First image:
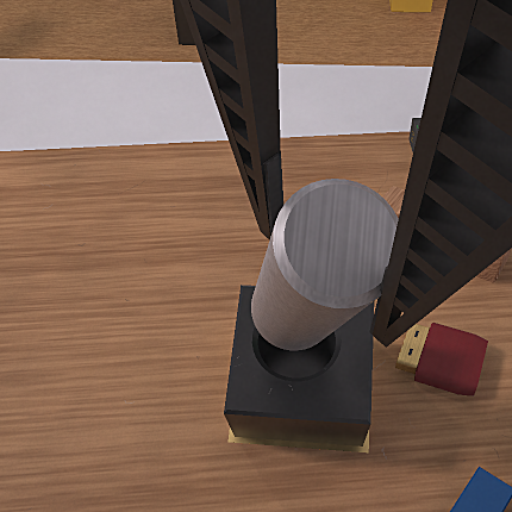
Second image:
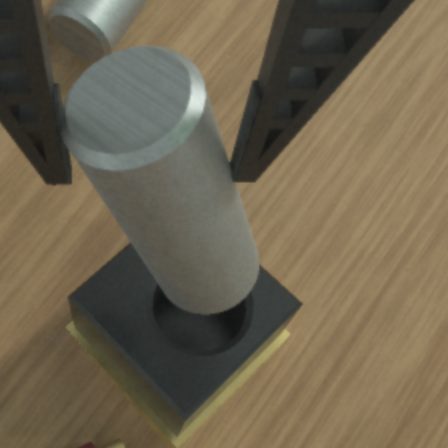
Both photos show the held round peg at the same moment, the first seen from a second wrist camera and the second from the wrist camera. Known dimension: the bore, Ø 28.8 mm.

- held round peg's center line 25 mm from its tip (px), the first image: (304, 293)
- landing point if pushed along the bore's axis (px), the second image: (199, 300)
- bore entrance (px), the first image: (296, 339)
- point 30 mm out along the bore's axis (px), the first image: (294, 302)

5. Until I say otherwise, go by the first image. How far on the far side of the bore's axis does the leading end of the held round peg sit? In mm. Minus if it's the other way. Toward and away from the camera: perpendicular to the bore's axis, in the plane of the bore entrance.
-0.7
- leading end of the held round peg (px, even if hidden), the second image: (209, 268)
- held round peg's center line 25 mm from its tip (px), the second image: (189, 227)

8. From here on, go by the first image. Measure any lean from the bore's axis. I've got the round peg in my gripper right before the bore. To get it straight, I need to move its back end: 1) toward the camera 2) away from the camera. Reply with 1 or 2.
2

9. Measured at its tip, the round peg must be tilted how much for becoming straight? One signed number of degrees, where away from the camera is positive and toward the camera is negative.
-15°

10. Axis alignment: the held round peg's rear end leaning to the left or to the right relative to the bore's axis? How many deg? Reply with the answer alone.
8 degrees right

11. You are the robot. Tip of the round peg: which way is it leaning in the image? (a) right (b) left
b
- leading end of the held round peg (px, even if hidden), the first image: (292, 309)
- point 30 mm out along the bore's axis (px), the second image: (210, 267)
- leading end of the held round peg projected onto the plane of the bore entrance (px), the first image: (294, 340)
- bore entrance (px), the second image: (199, 303)
